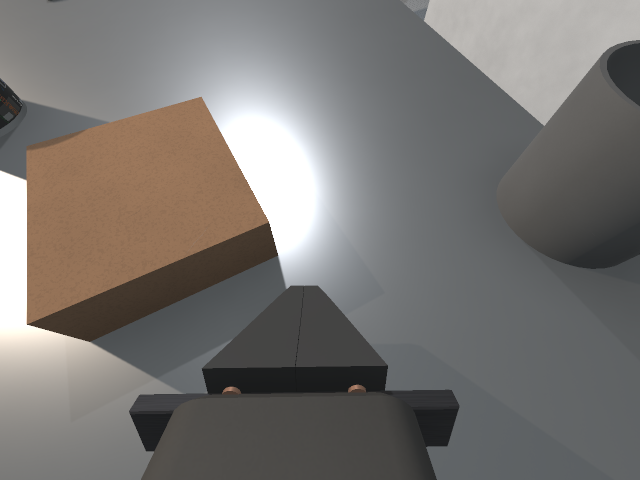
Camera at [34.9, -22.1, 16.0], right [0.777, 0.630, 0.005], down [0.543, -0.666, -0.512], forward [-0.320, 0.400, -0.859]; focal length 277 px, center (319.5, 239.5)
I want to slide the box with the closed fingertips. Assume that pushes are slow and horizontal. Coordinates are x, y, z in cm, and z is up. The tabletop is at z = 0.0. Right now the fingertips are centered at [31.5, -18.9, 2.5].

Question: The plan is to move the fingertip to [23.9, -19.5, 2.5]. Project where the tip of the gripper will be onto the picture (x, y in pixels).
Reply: [198, 227]

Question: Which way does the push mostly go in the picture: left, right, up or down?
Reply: left

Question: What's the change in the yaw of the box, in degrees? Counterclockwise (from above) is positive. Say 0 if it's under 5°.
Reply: 0
